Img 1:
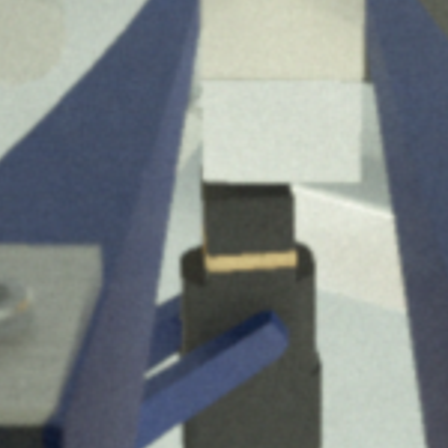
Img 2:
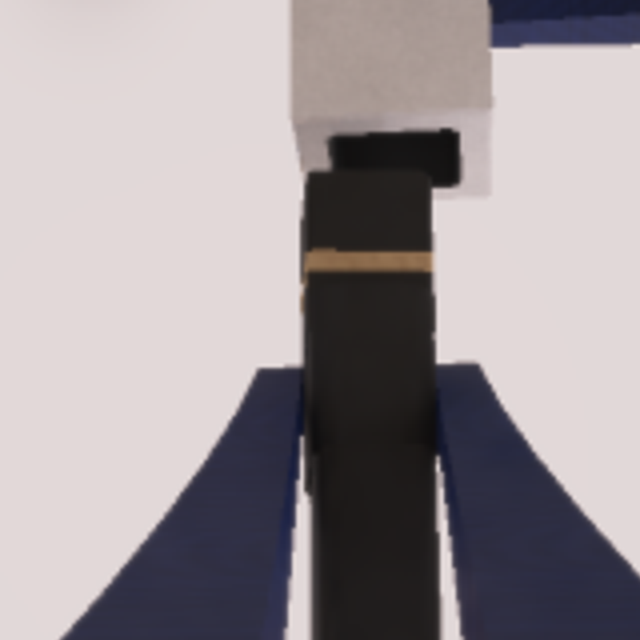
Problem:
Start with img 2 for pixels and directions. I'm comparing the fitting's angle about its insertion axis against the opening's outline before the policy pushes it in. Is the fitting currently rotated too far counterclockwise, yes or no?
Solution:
No.
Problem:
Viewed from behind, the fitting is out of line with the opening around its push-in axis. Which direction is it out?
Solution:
Clockwise
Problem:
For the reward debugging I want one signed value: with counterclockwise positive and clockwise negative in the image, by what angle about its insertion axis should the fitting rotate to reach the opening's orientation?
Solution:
8°
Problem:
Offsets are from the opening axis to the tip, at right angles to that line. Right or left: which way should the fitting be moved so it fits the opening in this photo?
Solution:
right
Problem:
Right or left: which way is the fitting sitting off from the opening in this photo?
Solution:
left
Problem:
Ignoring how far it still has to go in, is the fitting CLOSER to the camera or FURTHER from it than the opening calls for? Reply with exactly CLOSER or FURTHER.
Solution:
CLOSER
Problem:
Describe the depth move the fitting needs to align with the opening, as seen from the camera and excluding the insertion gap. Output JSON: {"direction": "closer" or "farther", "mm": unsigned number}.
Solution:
{"direction": "farther", "mm": 4.6}
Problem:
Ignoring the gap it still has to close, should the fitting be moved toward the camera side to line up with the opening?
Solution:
No
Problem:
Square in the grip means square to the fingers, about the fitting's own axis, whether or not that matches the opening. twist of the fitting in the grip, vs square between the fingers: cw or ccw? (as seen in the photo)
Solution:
cw
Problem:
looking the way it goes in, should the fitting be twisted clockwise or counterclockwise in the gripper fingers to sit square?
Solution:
counterclockwise
